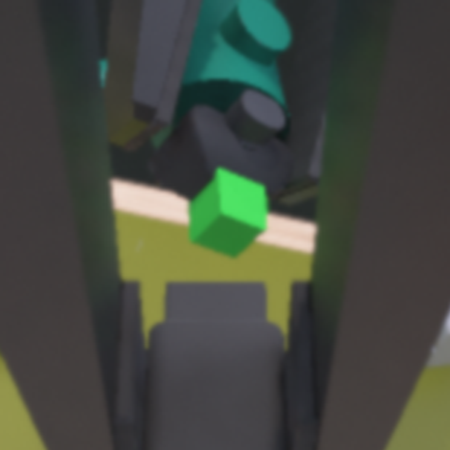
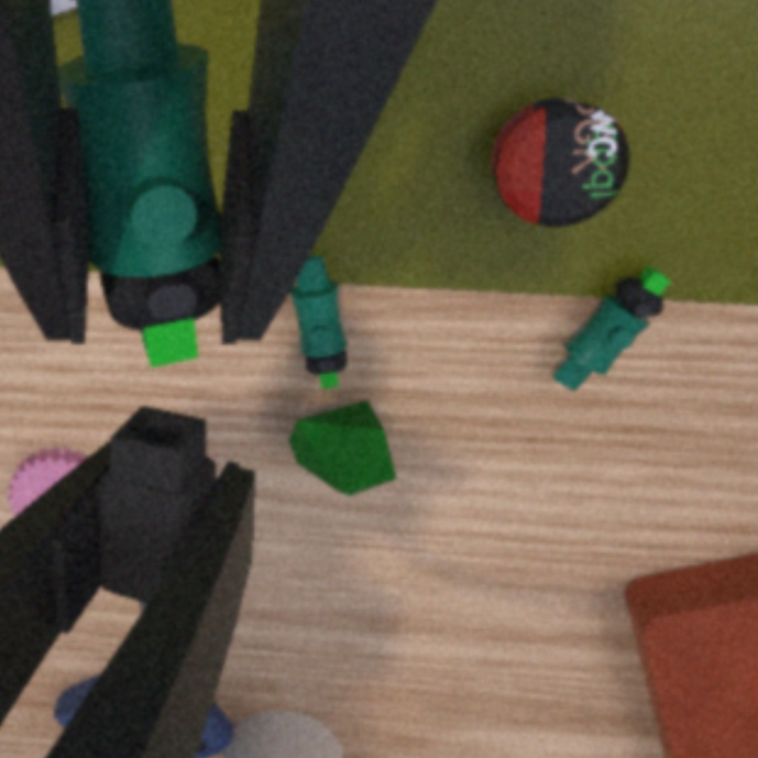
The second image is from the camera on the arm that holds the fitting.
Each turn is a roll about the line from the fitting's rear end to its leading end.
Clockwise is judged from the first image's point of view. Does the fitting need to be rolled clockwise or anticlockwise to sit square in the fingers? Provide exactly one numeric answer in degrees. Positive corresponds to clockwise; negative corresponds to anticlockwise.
-10.4
